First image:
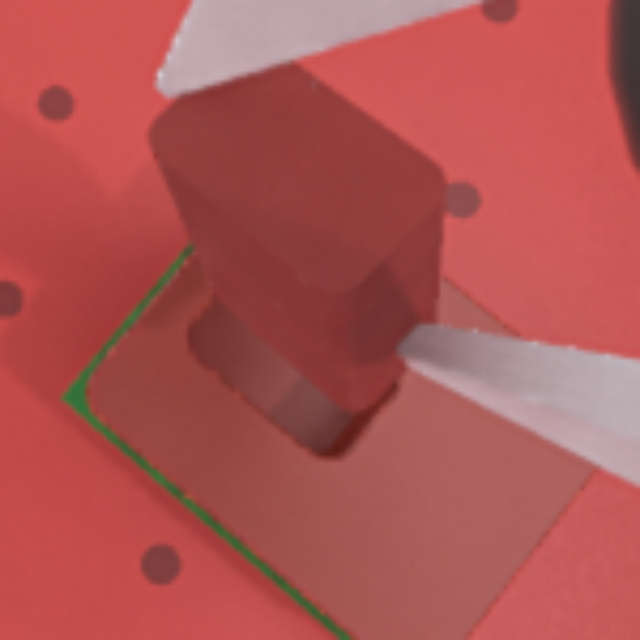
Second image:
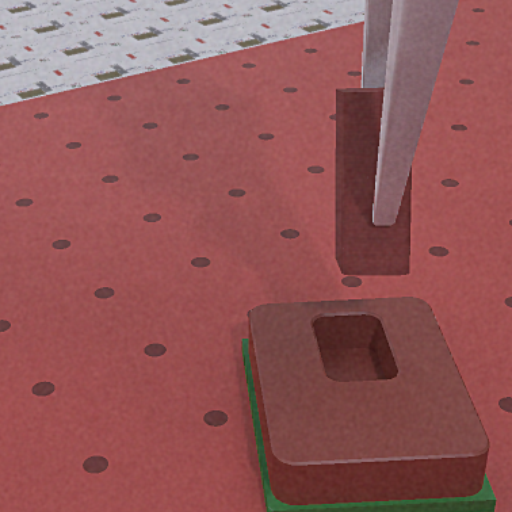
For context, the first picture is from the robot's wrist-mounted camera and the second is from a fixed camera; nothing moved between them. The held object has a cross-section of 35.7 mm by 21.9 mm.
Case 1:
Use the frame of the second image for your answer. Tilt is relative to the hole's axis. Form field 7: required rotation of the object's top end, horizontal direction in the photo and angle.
Right, 3°

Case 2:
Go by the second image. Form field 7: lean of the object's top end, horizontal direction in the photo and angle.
Left, 3°

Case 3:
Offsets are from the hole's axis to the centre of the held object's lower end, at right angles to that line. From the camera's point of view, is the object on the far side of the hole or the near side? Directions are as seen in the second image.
The far side

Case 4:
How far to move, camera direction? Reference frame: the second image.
6 mm toward the camera.

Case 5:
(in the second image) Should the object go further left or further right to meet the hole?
left

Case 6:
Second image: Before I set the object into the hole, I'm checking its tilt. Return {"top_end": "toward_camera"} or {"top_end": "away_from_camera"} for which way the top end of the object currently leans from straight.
{"top_end": "away_from_camera"}

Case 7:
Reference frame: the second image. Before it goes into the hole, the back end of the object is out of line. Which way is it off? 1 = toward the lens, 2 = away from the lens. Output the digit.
2

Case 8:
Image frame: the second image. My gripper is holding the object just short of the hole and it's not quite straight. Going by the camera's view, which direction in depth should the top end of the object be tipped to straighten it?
Toward the camera
